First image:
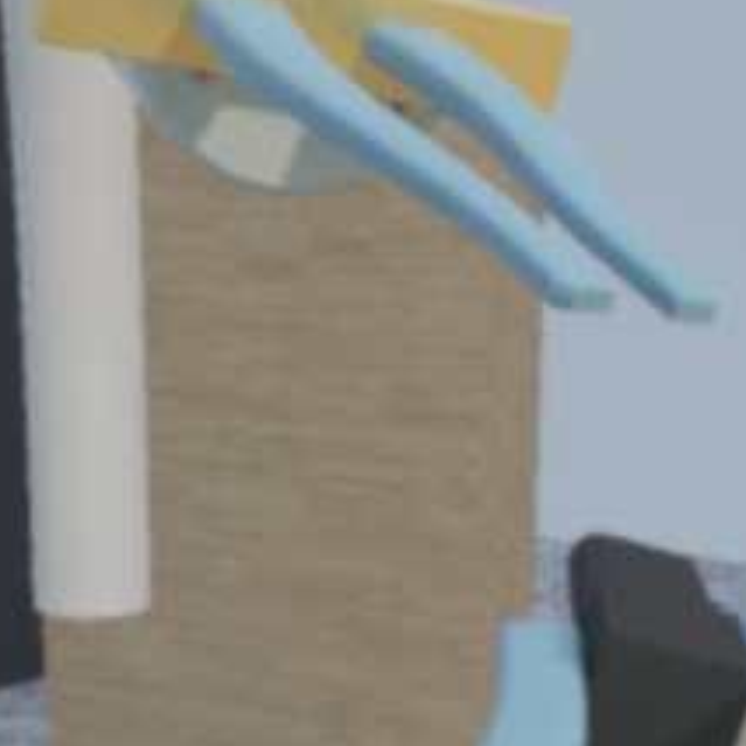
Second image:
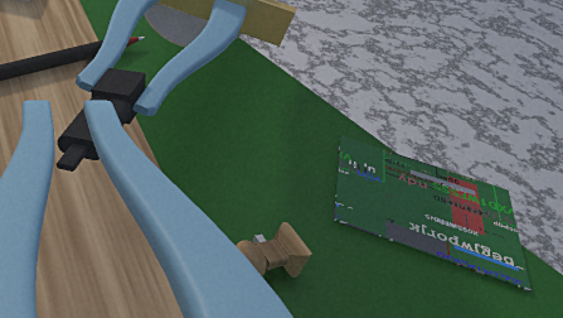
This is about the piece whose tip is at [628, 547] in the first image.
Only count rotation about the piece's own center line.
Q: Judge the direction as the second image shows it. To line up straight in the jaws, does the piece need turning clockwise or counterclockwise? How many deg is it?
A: 16° clockwise
